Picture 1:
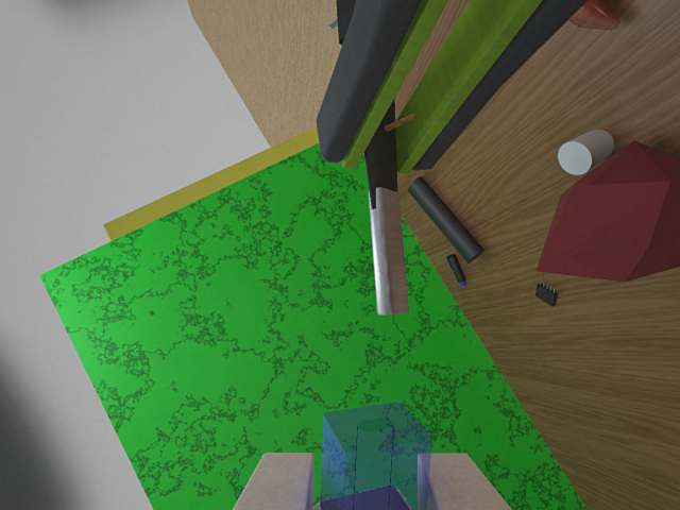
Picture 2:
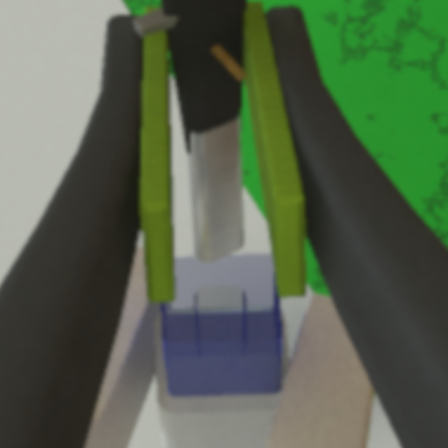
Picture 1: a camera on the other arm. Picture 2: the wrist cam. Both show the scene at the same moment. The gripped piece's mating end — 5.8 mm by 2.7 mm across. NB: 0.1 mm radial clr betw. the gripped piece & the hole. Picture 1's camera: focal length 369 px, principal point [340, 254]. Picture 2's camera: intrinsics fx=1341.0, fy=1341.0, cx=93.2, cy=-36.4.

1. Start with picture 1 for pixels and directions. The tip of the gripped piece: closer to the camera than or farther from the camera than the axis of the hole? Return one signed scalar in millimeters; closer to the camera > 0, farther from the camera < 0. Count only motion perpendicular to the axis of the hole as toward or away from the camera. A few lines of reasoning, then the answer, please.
Picture 1: tip at [393, 314], hole at [375, 424]
Picture 2: tip at [219, 248], hole at [219, 297]
Let g be the gap along the axis, d the offset away from picture 1's camera, and s the offset to the right in picture 1
s ≈ 1.6 mm
In picture 1 it looks 14.5 mm out along the axis: 0.86 g + 0.51 d - 0.01 s = 14.5
In picture 2 it looks 5.0 mm out along the axis: 0.43 g + 0.81 d - 0.4 s = 5.0
Solving: g = 18.6 mm, d = -2.9 mm
=> 2.9
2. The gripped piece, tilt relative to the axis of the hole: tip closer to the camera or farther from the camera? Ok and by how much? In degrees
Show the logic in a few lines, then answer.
If it were straight, the gripped piece would be seen about 75° from end-on
It's seen about 89° from end-on
Its tail end leans 89 - 75 = 14° farther from the camera, so its tip points closer to the camera
=> closer, 14 degrees
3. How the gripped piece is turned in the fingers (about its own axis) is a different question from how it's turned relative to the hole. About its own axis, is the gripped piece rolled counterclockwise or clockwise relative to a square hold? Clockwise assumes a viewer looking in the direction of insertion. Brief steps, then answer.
Across its tip, its midline runs from [385, 314] to [401, 313]
Square in the fingers, that would run from [389, 314] to [398, 313]
So it's rolled about 27° counterclockwise
=> counterclockwise
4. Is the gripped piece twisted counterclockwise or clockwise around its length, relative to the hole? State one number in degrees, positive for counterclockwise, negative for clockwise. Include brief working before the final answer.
Across its tip, its midline runs from [385, 314] to [401, 313]
Matched to the hole, that would run from [389, 314] to [398, 313]
So it's rolled about 27° counterclockwise
=> 27
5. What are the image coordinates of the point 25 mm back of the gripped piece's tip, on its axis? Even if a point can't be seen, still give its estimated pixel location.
[380, 148]
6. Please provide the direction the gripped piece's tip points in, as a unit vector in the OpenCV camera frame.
[0.06, 0.99, -0.15]
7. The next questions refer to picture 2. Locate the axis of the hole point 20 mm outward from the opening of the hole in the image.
[217, 213]
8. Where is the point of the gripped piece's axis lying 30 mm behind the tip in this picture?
[207, 20]
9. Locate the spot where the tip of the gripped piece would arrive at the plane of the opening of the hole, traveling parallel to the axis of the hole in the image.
[222, 324]
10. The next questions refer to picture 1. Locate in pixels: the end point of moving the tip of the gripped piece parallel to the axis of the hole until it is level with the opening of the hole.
[386, 437]
